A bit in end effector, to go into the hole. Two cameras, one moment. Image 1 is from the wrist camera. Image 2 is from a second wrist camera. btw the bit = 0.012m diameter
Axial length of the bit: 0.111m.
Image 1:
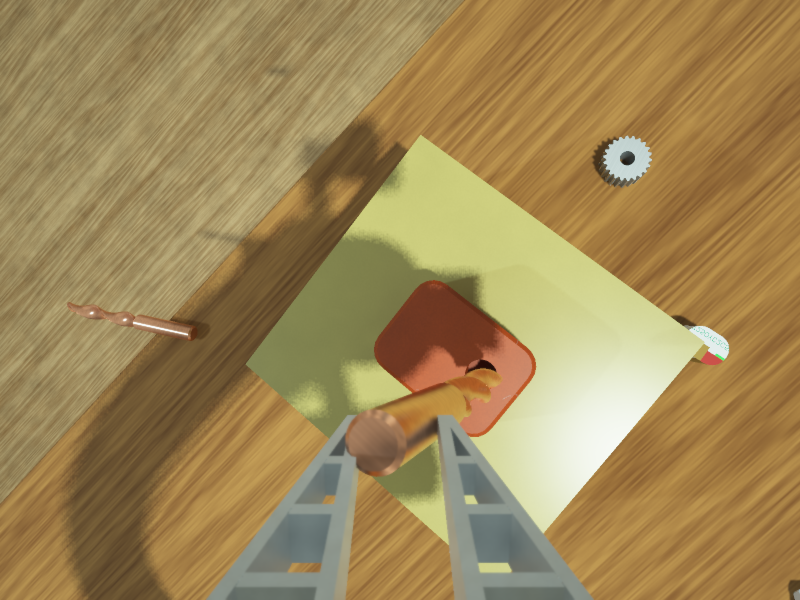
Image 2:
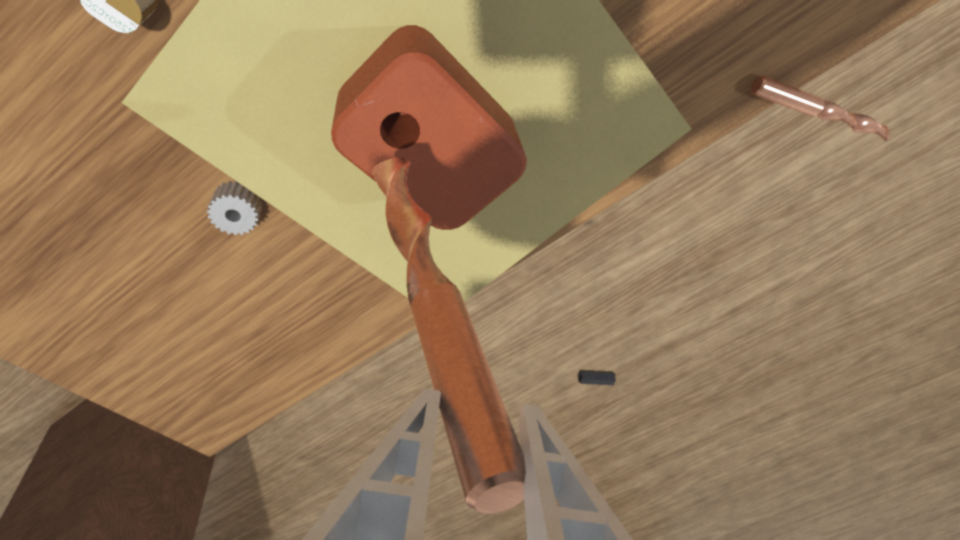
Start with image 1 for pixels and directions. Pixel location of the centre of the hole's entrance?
(480, 375)
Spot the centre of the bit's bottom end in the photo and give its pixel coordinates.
(487, 382)
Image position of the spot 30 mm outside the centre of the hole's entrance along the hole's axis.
(478, 383)
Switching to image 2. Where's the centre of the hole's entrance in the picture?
(400, 130)
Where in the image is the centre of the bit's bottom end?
(391, 166)
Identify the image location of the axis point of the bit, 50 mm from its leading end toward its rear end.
(425, 269)
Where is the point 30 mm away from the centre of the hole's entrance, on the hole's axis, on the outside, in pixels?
(401, 175)
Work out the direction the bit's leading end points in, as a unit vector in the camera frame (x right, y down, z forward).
[-0.28, -0.63, 0.72]
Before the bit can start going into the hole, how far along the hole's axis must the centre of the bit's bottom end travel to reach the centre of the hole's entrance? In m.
0.0254 m
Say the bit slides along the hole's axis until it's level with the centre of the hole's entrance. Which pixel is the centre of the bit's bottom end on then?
(390, 130)
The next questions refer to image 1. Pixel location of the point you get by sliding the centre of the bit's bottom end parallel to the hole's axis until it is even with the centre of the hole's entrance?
(488, 375)
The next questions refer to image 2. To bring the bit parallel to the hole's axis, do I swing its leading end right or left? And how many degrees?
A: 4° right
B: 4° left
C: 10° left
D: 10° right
D
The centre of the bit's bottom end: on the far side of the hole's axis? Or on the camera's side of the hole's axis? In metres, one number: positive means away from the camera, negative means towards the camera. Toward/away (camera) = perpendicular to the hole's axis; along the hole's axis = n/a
-0.0003
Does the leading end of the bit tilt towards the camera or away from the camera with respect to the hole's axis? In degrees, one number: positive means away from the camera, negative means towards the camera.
-1
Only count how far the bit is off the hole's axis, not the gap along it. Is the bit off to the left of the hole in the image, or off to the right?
It's off to the left.
